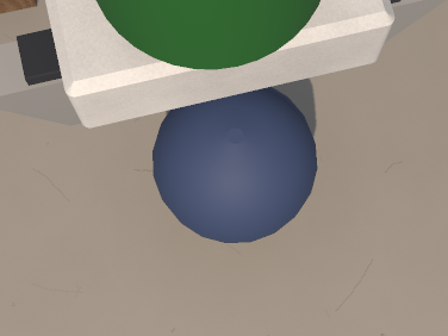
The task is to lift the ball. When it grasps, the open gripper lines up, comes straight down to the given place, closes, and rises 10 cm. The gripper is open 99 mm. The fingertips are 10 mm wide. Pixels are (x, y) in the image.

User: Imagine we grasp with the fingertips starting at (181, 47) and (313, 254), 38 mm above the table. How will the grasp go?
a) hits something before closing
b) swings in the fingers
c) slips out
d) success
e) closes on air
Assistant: d
